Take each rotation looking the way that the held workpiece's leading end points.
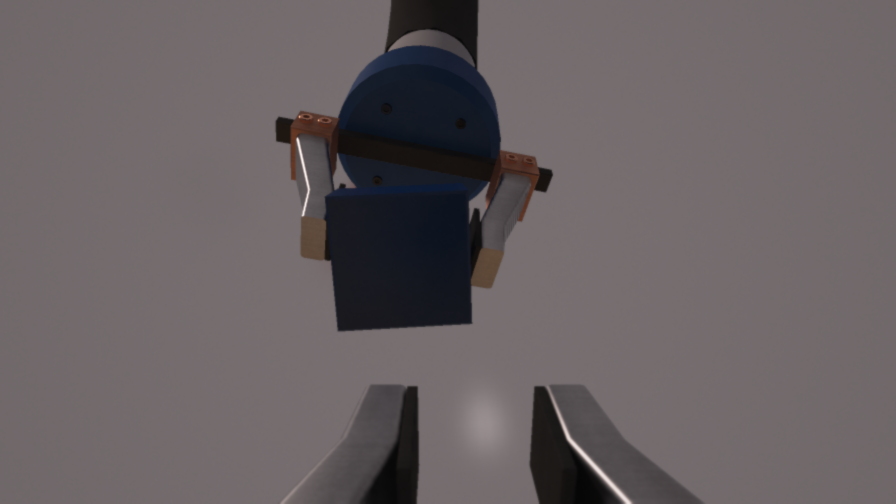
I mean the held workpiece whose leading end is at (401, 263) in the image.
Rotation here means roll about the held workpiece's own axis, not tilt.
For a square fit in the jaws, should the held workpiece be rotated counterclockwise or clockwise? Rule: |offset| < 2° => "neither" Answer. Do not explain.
counterclockwise
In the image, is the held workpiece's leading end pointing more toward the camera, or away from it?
toward
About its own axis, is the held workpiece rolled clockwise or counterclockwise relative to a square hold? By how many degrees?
clockwise, 13.1°
